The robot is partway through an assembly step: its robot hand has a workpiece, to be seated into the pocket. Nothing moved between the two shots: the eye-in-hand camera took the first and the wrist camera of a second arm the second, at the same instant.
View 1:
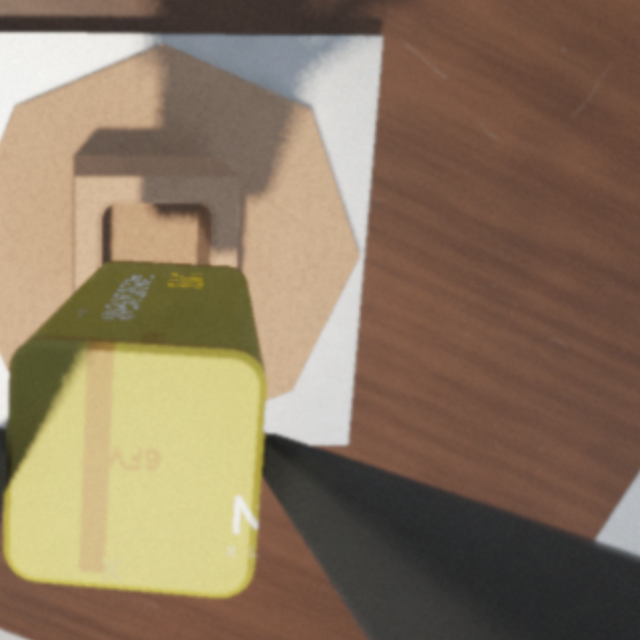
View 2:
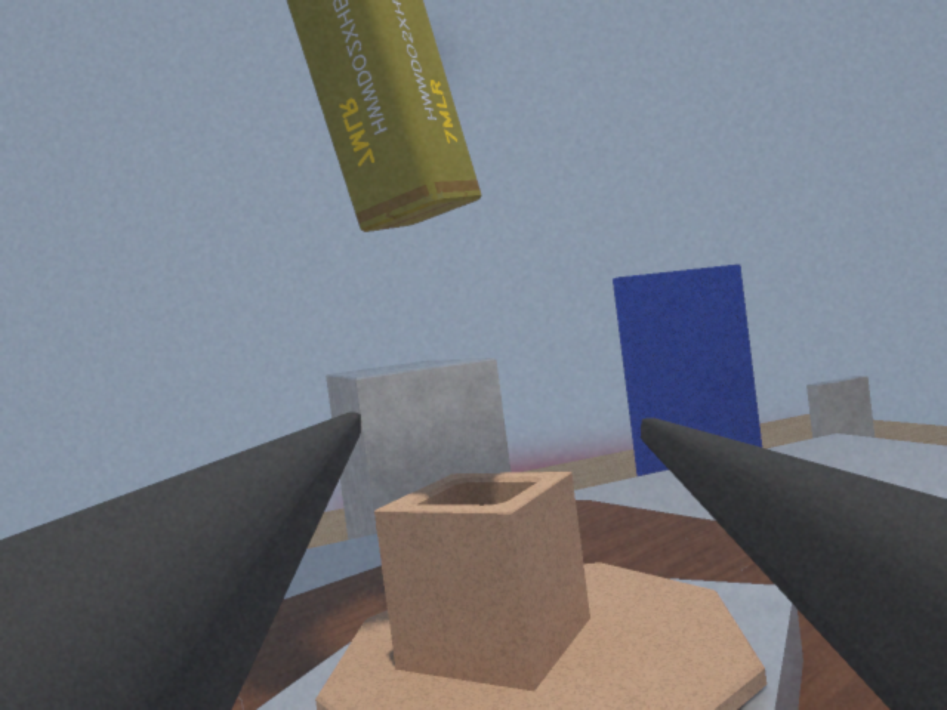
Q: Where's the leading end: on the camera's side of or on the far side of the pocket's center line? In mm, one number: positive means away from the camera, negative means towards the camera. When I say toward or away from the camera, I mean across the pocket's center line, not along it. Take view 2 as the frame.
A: -3
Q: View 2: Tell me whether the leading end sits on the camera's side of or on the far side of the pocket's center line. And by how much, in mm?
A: camera's side, 3 mm
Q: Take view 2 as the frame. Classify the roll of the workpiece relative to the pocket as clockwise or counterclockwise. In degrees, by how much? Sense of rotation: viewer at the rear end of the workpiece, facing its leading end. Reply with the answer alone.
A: clockwise, 1 deg
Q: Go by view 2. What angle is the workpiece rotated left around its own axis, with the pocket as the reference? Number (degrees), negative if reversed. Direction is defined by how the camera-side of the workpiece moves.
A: 1
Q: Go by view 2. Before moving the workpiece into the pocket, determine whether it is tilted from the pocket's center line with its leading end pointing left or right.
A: right
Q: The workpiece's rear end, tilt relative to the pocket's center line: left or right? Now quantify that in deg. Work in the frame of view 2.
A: left, 10 deg
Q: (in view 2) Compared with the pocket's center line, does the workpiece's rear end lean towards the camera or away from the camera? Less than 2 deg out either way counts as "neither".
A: towards
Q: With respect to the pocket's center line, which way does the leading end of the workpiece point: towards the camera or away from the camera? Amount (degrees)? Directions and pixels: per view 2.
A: away, 5 deg
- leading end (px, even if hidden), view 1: (168, 337)
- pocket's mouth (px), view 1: (156, 258)
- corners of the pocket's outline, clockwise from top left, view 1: (102, 203), (213, 204), (208, 311), (101, 311)
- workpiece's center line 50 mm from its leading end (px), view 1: (151, 397)
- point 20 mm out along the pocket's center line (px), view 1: (163, 274)
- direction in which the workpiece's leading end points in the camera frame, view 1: [0.13, -0.18, 0.97]
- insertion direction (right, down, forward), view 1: [-0.03, -0.29, 0.96]
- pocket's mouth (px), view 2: (477, 490)
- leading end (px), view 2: (423, 215)
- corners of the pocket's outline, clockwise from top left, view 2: (408, 503), (459, 478), (541, 477), (498, 504)
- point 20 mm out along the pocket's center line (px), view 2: (468, 426)
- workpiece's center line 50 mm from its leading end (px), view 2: (372, 51)
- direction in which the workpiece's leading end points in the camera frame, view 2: [0.29, 0.95, 0.11]
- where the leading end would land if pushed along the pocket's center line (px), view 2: (460, 494)
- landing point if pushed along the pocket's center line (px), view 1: (136, 248)
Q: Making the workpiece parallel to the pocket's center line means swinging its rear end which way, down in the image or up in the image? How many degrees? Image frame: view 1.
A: down, 6 deg
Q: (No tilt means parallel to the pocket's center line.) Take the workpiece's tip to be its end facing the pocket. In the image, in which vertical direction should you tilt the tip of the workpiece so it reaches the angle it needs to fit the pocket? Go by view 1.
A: Up
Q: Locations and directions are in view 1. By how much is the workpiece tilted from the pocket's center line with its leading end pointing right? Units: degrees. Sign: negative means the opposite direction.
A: 9
